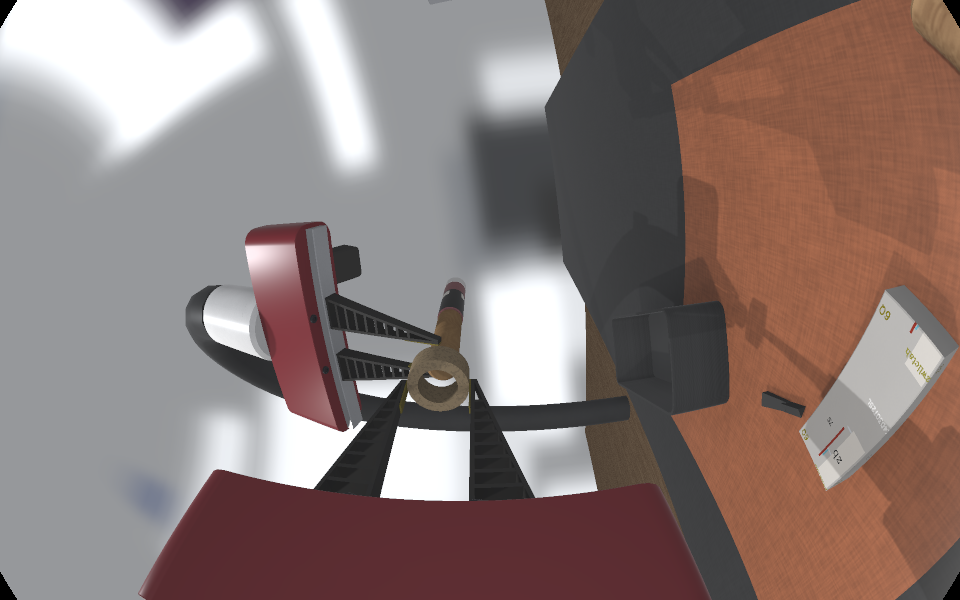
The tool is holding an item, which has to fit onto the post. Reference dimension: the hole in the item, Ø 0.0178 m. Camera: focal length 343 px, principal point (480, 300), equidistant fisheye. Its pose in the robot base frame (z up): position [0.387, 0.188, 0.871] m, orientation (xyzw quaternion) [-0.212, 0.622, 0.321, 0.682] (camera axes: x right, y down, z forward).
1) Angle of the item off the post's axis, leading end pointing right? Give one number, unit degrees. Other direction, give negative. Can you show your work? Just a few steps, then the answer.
Leading end at (440, 371)
10 mm back along its center line: (438, 383)
If it were straight, that would be at (438, 383)
The difference has a component of 0.0 px right
At about 2.25 px/mm, that's 0.0 / 2.25 = 0.0 mm
Its back end leans asin(0.0 / 10) = 0° that way
=> 0

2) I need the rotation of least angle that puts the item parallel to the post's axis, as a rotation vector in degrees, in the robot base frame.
[0, 0, 0]

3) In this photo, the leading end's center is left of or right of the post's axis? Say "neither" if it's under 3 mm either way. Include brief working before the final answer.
Leading end at (440, 371), post at (441, 369)
Gap along the axis ≈ 4.1 mm
Pushed straight on, it lands at (441, 366)
Its miss has a component of 1.1 px left
Scale that way ≈ 2.08 px/mm
Offset = 1.1 / 2.08 = 0.5 mm
=> neither

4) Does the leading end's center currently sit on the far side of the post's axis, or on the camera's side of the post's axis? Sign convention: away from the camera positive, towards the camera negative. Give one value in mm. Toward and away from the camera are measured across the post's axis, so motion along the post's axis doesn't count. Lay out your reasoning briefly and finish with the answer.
Leading end at (440, 371), post at (441, 369)
Gap along the axis ≈ 4.1 mm
Pushed straight on, it lands at (441, 366)
Its miss has a component of 2.8 px towards the camera
Scale that way ≈ 1.74 px/mm
Offset = 2.8 / 1.74 = 1.6 mm
=> -1.6

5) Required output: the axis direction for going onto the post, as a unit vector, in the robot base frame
[0.91, 0.39, 0.10]

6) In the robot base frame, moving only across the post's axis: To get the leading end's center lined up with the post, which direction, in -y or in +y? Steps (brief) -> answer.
Move right ≈ 0.5 mm, along [-0.05, 0.34, -0.94]
Move away from the camera ≈ 1.6 mm, along [-0.40, 0.85, 0.33]
y: 0.5 × 0.34 + 1.6 × 0.85 = 1.5 mm
=> +y

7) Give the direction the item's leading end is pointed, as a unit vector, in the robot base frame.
[0.91, 0.39, 0.10]
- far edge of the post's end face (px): (440, 379)
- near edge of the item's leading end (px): (444, 346)
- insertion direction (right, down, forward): [-0.01, -0.35, 0.94]
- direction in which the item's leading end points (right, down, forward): [-0.01, -0.35, 0.94]
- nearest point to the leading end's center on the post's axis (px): (441, 374)
